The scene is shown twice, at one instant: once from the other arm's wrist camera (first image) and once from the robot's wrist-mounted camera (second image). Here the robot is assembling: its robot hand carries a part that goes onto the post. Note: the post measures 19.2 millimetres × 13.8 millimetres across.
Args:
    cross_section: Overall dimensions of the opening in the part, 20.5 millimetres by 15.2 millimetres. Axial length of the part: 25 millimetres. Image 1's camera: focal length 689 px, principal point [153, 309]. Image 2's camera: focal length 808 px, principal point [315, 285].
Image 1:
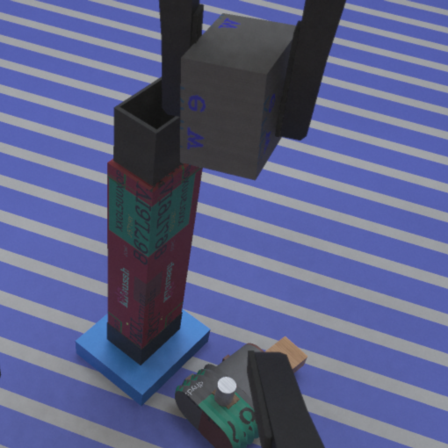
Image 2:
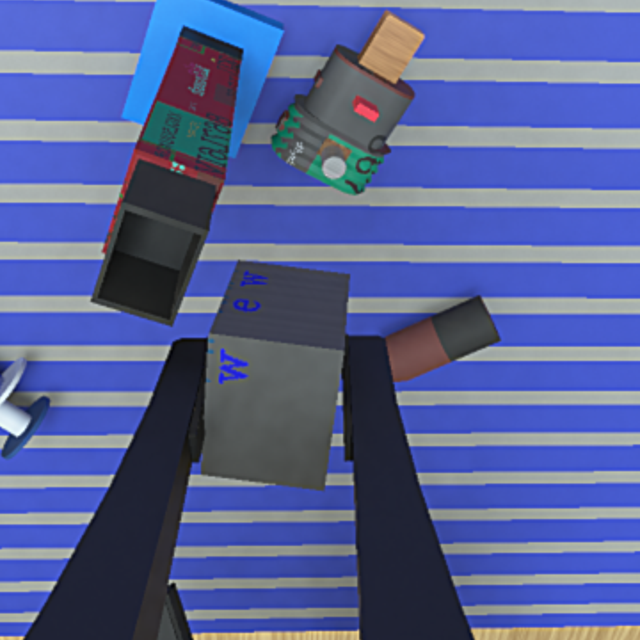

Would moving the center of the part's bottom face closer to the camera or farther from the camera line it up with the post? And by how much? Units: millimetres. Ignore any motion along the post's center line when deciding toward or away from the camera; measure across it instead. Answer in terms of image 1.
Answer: Farther, 15.5 mm
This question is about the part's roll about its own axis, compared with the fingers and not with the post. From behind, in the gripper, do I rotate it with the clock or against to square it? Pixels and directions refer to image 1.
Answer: against
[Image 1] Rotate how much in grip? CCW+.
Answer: +7°
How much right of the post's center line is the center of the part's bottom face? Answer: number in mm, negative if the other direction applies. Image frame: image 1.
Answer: 19.0
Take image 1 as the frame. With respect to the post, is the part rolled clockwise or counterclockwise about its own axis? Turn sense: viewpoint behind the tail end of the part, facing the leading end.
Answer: Counterclockwise
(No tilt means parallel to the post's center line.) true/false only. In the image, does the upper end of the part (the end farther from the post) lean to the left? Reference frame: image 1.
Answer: true
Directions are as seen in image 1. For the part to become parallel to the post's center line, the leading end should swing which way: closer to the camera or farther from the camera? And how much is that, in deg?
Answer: Farther, 7 deg
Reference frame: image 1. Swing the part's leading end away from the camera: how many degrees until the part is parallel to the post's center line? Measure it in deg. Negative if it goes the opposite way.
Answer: 7
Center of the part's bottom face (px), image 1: [235, 145]
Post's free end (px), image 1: [160, 102]
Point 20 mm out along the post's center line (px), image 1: [166, 28]
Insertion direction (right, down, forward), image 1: [-0.05, 0.59, 0.80]
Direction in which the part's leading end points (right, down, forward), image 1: [0.02, 0.70, 0.72]
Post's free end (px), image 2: [148, 267]
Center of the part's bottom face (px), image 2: [287, 330]
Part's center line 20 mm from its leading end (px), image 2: [273, 397]
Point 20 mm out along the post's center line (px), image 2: [128, 340]
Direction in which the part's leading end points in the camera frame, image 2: [0.07, -0.42, 0.90]
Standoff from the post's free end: 2.2 mm
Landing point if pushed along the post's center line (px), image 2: [287, 322]
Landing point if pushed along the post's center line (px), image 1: [233, 153]
